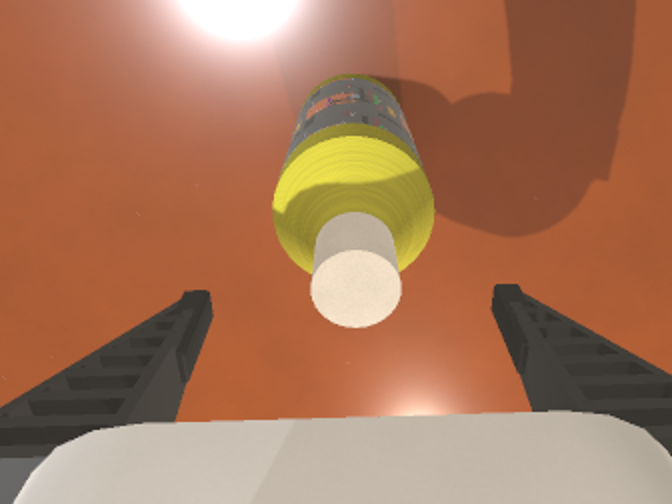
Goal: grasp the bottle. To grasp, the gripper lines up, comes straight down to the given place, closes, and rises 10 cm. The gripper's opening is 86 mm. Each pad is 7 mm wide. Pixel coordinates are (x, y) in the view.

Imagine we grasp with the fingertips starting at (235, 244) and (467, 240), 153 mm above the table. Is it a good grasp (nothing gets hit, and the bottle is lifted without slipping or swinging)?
Yes.
